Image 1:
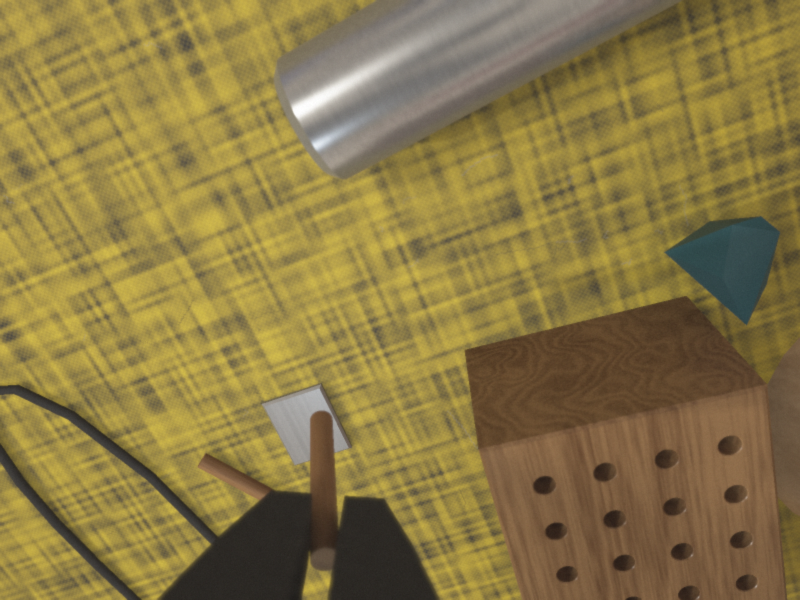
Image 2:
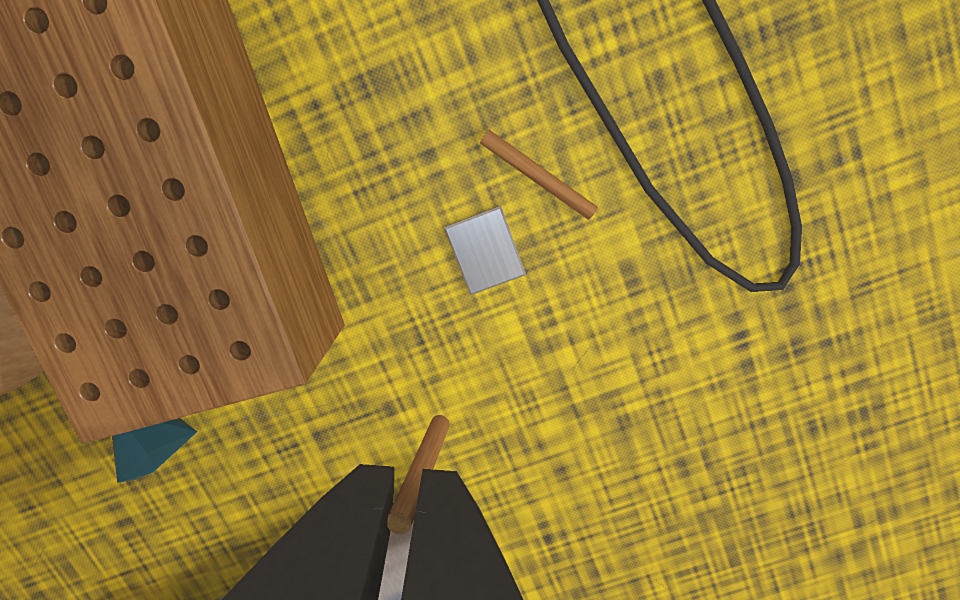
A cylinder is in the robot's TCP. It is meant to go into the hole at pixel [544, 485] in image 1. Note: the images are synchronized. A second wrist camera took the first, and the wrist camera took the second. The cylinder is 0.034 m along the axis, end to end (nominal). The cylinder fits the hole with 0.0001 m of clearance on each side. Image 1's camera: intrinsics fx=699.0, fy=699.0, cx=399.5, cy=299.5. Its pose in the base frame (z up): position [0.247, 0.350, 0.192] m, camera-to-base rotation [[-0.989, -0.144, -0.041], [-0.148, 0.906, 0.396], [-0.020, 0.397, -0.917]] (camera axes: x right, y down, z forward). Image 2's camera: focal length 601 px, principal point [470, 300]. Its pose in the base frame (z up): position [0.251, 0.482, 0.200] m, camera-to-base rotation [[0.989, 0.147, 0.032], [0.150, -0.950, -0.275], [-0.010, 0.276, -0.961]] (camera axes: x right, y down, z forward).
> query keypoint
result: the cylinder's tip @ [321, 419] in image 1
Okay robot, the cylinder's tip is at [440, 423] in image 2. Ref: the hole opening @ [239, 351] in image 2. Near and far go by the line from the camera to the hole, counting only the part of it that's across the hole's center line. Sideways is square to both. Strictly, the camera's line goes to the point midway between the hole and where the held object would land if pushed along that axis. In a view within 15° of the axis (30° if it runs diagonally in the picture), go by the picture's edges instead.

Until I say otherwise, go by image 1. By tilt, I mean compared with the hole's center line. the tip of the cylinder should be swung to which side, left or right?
right
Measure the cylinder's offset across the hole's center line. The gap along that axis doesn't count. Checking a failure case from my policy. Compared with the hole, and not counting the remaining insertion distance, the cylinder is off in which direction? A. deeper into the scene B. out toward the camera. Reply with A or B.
B
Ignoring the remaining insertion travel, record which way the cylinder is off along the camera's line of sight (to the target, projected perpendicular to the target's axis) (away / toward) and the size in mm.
Toward, 17.9 mm
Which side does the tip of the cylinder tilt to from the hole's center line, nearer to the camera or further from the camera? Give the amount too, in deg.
1° nearer
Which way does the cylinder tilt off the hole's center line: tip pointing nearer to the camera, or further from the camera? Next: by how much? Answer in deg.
1° nearer
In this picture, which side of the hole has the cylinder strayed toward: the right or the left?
It has strayed toward the left.
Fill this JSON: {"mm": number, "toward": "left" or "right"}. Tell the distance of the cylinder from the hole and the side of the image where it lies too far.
{"mm": 40.6, "toward": "left"}
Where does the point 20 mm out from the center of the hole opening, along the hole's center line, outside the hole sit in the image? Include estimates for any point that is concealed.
[565, 564]
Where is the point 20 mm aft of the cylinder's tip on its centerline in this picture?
[323, 492]
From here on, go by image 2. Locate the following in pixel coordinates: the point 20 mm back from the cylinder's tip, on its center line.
[418, 475]
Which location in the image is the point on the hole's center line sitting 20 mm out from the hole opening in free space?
[196, 391]
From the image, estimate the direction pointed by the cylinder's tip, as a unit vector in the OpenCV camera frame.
[0.15, -0.27, 0.95]
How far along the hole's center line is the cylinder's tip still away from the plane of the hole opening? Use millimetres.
1.9 mm
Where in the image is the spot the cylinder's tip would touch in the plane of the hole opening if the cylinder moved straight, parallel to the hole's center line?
[440, 419]
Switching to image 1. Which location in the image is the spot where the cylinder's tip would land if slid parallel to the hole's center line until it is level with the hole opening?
[322, 414]
